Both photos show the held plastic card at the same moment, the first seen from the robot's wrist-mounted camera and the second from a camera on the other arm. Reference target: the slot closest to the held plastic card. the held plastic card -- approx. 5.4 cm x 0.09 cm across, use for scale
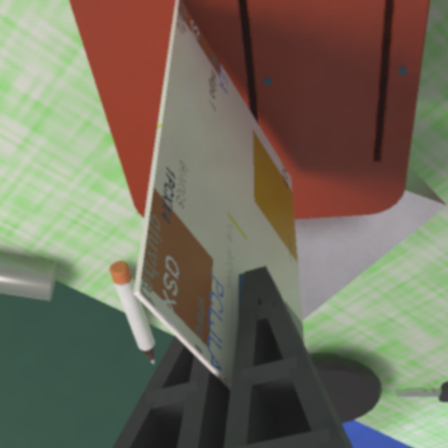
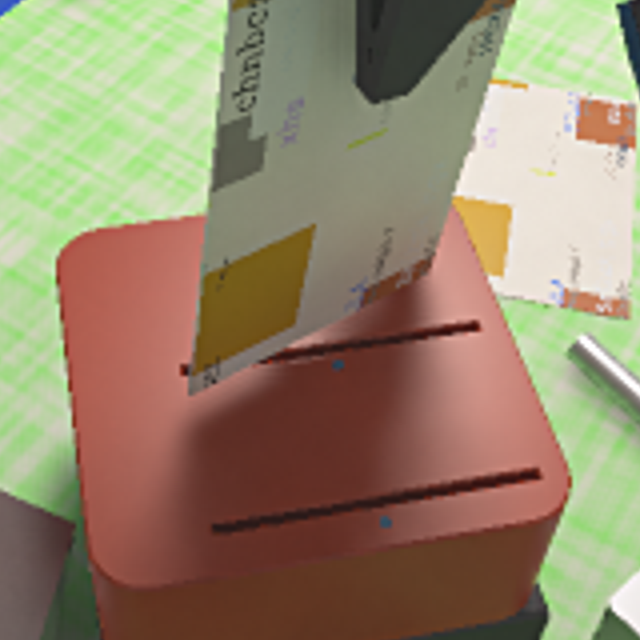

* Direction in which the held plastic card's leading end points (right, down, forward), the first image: [0.00, -0.76, 0.65]
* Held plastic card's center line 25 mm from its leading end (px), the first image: (239, 160)
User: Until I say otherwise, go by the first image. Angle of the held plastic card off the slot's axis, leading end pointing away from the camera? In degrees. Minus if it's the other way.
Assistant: 5
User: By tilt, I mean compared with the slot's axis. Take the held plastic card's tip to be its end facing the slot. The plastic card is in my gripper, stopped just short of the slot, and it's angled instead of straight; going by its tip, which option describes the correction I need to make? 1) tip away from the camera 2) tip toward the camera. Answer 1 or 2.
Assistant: 2
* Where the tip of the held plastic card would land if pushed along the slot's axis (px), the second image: (313, 337)
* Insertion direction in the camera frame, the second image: [0.00, 0.69, 0.72]
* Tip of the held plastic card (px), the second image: (314, 331)
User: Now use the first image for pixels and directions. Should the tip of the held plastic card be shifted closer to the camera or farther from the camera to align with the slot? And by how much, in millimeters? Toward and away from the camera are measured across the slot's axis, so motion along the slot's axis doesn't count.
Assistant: 3.1 mm closer
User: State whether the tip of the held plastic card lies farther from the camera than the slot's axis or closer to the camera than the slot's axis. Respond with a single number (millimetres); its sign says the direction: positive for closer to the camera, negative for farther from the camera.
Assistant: -3.1
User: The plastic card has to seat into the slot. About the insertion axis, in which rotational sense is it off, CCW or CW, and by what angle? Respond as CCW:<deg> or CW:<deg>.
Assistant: CCW:24
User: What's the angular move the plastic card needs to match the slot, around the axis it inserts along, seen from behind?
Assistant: 24 degrees clockwise
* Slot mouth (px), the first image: (250, 82)
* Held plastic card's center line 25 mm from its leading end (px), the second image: (334, 240)
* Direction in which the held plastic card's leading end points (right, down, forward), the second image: [-0.09, 0.68, 0.73]
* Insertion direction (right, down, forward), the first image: [0.01, -0.81, 0.59]
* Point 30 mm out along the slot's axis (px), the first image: (249, 167)
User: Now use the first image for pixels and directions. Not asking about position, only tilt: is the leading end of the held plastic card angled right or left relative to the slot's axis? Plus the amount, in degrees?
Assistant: 1 deg left
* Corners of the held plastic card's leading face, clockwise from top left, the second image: (193, 390), (420, 274), (423, 277), (196, 394)
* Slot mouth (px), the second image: (332, 347)
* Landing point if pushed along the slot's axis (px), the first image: (240, 93)
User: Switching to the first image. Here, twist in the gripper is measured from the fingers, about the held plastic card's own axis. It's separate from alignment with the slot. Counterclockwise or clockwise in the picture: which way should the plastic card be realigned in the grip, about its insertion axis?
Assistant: clockwise
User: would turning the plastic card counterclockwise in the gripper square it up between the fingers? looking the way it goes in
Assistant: no
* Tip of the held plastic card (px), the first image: (239, 97)
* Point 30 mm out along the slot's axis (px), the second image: (344, 236)
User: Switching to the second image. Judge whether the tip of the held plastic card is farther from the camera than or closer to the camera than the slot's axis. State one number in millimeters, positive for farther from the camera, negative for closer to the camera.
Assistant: 1.9
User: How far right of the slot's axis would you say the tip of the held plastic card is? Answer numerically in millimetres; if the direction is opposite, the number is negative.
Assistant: -3.6
